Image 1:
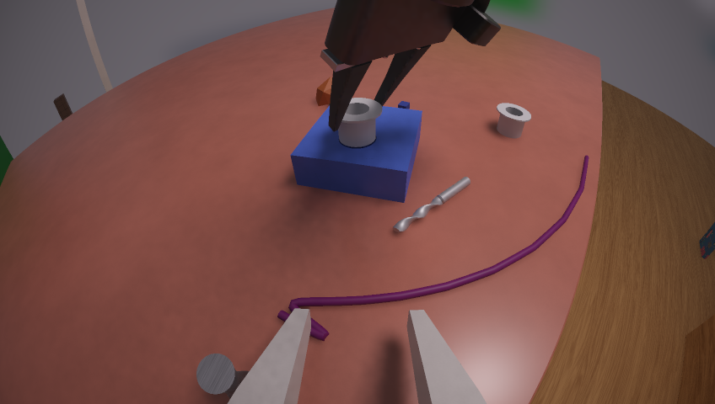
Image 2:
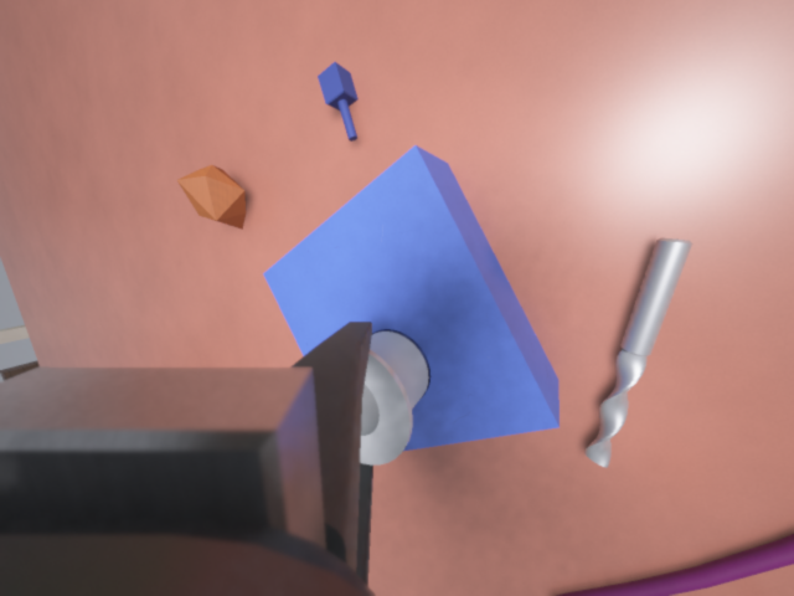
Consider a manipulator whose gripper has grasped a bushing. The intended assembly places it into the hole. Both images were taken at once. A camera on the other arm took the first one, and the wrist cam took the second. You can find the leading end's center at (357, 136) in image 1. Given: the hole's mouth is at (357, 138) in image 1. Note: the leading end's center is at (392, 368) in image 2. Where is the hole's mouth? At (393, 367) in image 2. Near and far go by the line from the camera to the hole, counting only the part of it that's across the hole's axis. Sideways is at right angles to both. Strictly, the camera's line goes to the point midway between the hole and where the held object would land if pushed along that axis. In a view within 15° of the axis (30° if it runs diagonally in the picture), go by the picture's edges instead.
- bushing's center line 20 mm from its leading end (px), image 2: (365, 391)
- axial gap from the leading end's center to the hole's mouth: 1.3 mm
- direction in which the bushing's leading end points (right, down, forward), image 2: [0.47, -0.22, 0.85]
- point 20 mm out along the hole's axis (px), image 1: (356, 119)

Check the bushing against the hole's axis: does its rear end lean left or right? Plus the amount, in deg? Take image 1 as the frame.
0°
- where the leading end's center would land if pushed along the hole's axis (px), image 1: (357, 138)
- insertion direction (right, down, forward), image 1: [0.04, 0.71, 0.70]
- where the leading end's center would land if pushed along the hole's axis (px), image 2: (393, 367)
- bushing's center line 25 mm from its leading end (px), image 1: (356, 112)
